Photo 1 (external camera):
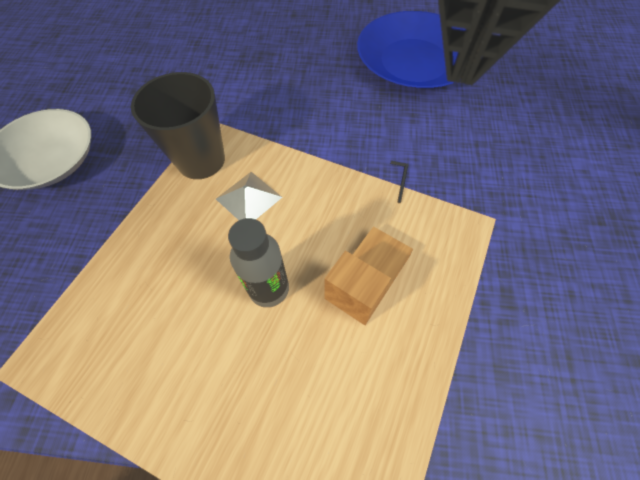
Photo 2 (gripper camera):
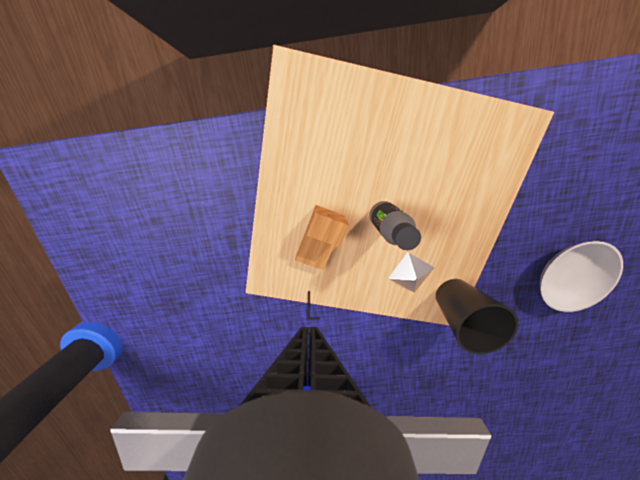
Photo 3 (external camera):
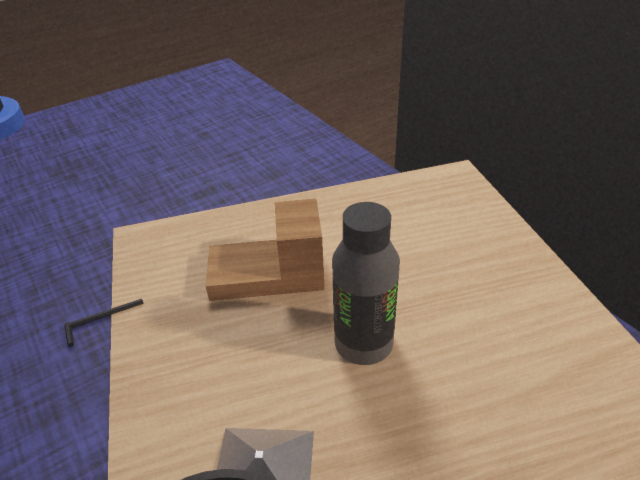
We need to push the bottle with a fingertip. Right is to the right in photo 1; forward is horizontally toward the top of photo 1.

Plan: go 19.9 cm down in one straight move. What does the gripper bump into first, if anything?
Nothing
